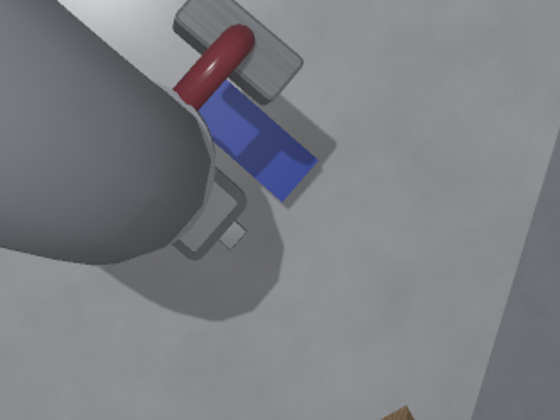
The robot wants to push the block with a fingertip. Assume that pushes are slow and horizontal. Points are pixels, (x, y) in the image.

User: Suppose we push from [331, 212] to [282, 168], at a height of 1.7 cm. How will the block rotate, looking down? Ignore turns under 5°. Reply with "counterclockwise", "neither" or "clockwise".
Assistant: neither
